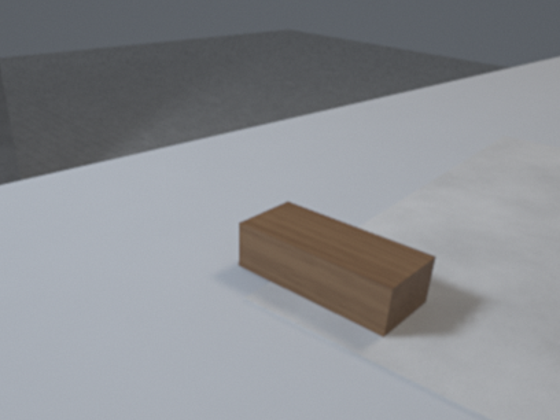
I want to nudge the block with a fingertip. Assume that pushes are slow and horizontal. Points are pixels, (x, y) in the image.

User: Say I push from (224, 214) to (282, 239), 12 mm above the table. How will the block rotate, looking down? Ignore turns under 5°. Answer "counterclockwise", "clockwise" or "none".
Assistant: none
